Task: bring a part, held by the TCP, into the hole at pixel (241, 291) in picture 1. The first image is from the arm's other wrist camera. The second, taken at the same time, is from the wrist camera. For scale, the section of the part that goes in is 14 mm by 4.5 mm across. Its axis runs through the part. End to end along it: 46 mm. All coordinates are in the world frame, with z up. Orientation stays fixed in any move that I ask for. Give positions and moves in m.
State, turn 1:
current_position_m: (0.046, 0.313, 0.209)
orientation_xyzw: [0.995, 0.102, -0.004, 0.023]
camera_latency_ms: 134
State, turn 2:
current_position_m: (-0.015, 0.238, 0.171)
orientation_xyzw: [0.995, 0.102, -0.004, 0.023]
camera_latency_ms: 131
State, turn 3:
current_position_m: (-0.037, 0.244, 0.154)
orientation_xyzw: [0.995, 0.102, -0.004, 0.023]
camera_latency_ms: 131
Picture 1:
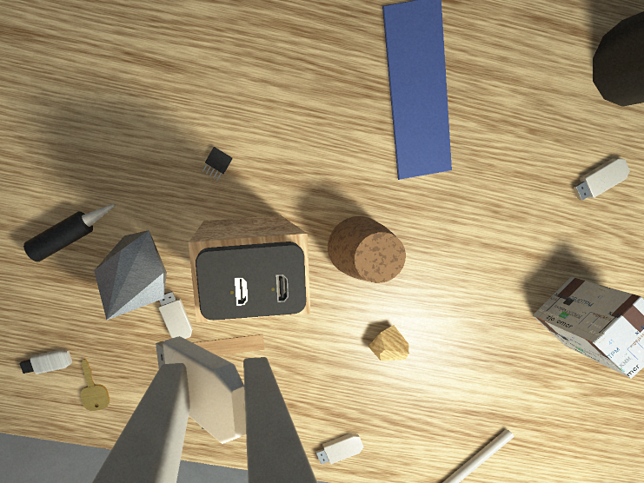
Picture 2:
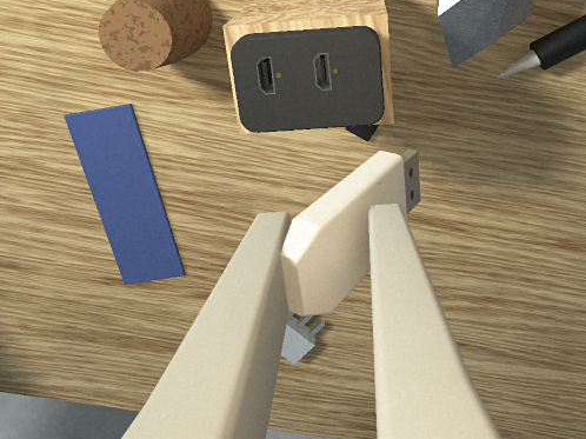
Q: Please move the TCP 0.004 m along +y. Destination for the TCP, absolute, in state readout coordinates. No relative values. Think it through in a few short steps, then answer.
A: Now at (-0.037, 0.244, 0.154)
Move by (0.000, 0.004, 0.000)
x: -0.037 + 0.000 = -0.037
y: 0.244 + 0.004 = 0.248
z: 0.154 + 0.000 = 0.154
Answer: (-0.037, 0.248, 0.154)
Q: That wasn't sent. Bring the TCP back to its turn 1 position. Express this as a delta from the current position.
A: (0.083, 0.069, 0.055)
